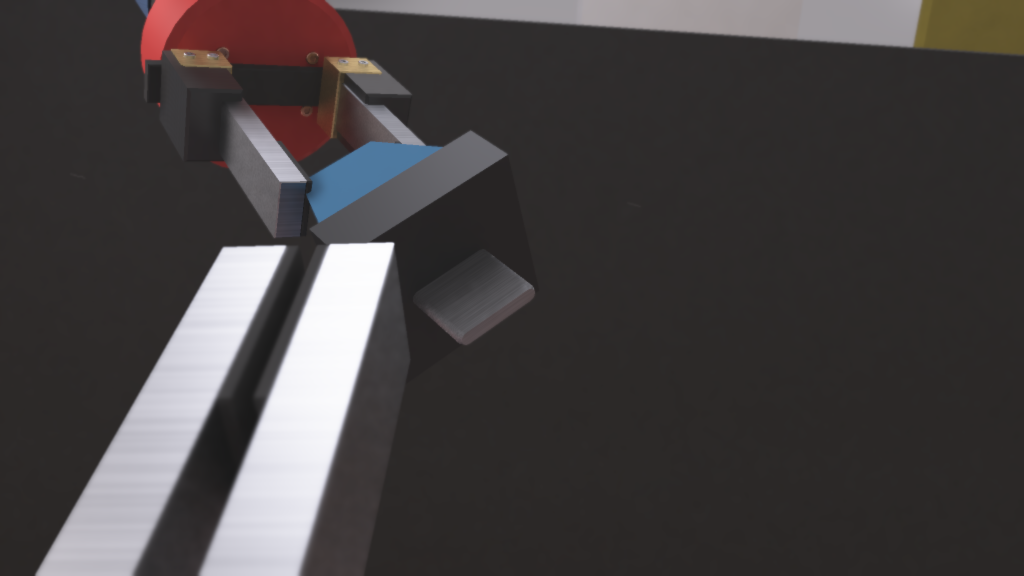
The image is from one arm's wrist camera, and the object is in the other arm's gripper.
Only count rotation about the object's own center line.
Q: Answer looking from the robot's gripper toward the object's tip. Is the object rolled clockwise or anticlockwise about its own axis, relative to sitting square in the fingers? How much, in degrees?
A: 28° clockwise

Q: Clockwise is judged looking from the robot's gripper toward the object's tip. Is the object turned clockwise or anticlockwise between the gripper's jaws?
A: Clockwise
